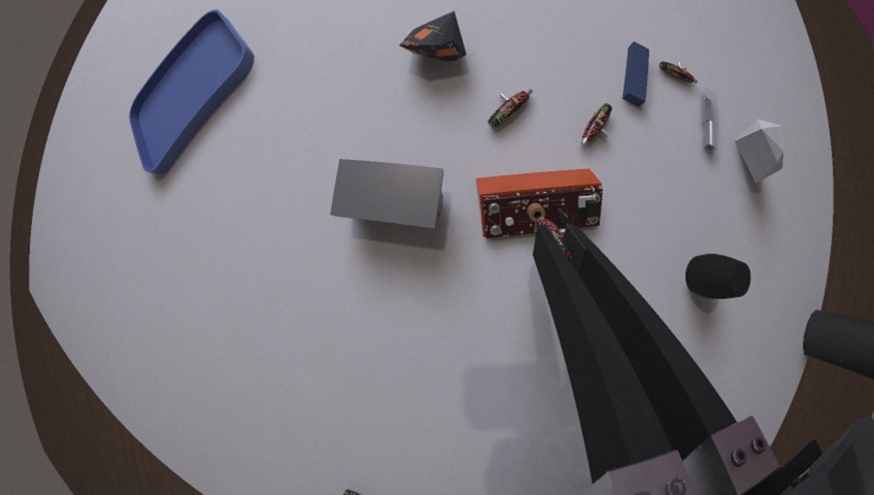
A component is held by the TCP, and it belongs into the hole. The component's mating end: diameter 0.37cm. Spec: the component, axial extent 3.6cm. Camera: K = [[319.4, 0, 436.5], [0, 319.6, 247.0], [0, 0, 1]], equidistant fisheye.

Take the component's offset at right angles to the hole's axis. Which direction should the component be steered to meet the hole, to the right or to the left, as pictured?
It should be steered to the right.

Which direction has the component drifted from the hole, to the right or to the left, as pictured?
It has drifted to the left.

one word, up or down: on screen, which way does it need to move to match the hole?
down

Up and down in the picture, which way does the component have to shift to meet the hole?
Down
